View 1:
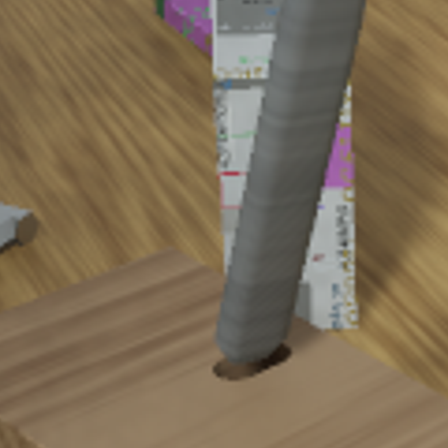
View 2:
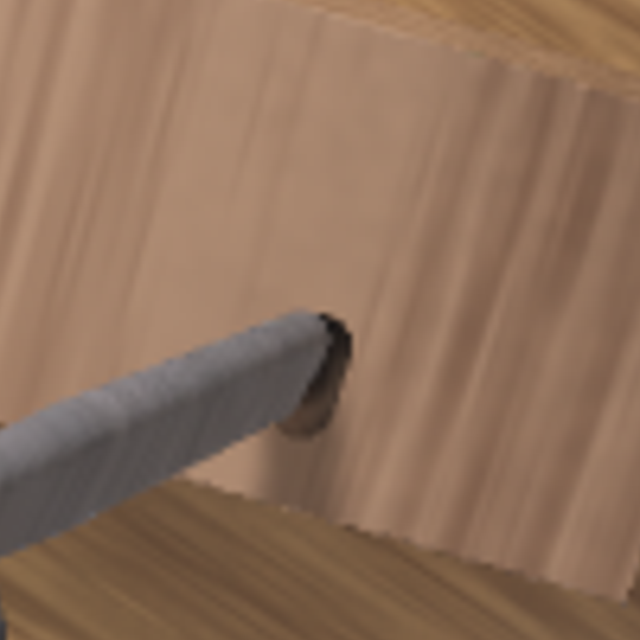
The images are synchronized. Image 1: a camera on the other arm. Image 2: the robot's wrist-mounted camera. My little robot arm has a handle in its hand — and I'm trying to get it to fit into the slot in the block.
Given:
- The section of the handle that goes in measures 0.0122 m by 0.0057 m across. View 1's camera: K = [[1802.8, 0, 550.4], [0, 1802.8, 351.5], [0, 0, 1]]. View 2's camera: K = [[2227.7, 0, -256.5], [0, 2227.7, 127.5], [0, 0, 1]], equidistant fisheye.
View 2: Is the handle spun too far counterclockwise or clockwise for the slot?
Clockwise
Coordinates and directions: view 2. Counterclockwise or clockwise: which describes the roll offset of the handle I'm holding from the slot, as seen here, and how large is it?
Clockwise, 10.4°.
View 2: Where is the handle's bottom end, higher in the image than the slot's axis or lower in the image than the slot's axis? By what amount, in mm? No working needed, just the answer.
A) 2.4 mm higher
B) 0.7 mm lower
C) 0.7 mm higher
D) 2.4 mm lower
A
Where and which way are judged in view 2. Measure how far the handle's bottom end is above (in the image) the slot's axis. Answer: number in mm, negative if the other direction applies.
2.4
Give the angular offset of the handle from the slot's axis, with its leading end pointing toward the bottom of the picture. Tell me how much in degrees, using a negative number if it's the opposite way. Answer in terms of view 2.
3.7
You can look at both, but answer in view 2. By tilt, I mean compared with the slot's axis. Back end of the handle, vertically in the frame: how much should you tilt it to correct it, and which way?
3.7°, down
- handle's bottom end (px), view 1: (247,353)
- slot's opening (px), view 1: (252,360)
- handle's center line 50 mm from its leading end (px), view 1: (303,98)
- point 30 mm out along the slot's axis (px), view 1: (242,189)
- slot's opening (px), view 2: (309,376)
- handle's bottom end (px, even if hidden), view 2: (300,359)
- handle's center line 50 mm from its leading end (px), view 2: (115,443)
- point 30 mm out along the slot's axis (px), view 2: (307,452)
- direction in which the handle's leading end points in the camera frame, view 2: [0.53, -0.05, 0.85]
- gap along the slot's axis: 2.8 mm
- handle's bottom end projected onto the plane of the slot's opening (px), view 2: (300,353)
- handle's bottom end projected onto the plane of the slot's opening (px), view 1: (248,369)
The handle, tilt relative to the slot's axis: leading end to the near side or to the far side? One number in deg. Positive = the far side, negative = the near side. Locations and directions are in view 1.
14.3
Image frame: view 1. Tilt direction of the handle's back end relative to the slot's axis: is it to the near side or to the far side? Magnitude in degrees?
near side, 14.3 deg
